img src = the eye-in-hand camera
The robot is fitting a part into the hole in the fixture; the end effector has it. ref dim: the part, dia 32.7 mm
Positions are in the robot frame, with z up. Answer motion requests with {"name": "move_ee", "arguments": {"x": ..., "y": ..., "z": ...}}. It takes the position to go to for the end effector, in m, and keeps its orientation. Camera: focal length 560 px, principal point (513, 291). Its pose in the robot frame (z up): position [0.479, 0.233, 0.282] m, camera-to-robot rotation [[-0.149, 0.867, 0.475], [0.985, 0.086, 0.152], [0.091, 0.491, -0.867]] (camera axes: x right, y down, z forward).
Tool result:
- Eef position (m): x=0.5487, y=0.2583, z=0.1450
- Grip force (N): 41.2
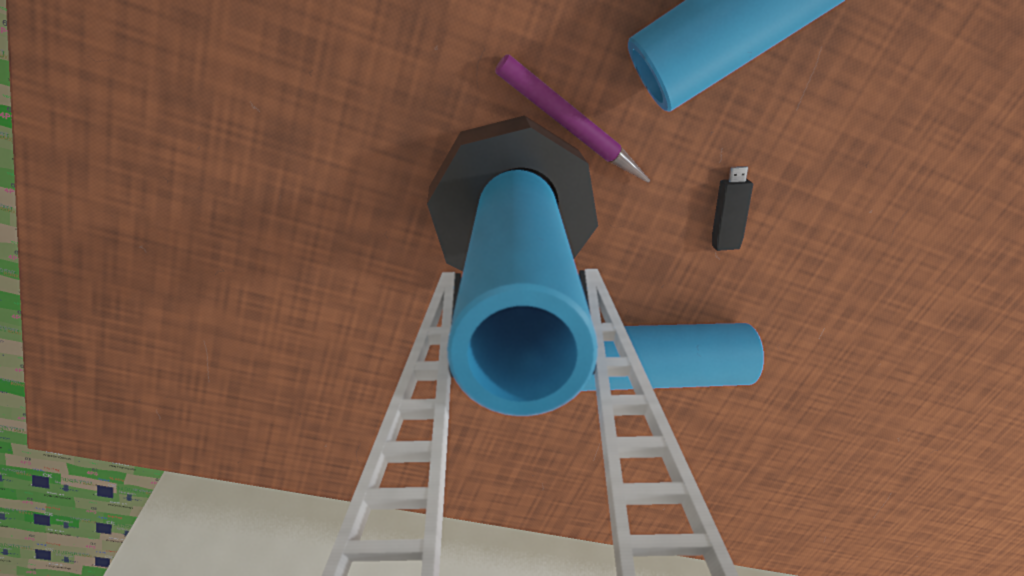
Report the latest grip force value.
41.2 N

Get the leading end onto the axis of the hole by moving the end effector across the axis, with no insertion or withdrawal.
{"name": "move_ee", "arguments": {"x": 0.5484, "y": 0.2598, "z": 0.1450}}

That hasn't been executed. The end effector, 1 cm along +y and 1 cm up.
{"name": "move_ee", "arguments": {"x": 0.5487, "y": 0.2683, "z": 0.1550}}
